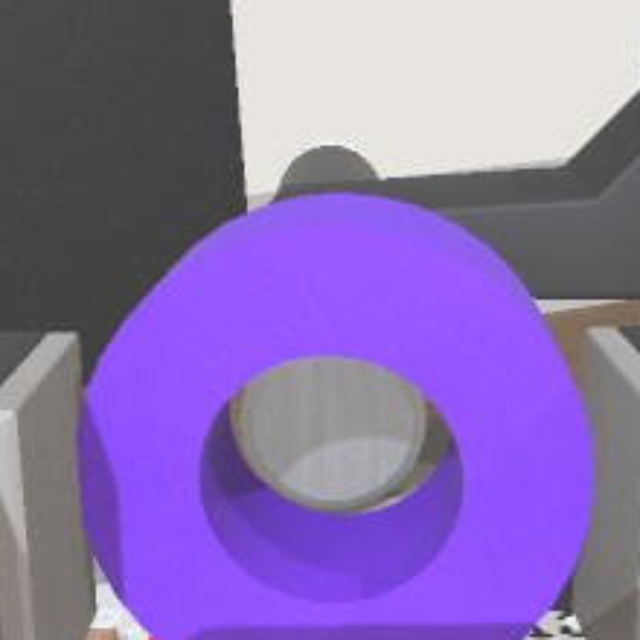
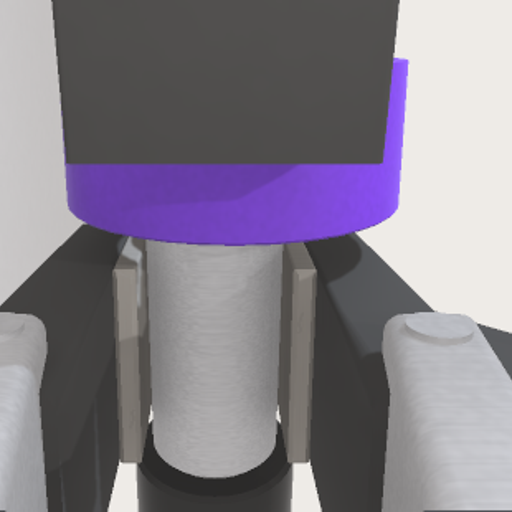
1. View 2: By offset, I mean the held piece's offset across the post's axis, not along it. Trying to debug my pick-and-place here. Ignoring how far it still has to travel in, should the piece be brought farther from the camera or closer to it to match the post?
Farther
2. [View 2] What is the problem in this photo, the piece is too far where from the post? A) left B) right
B
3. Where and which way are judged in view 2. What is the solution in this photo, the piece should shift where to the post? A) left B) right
A
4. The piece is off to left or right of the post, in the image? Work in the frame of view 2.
Right
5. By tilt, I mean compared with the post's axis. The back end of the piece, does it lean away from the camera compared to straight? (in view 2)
Yes
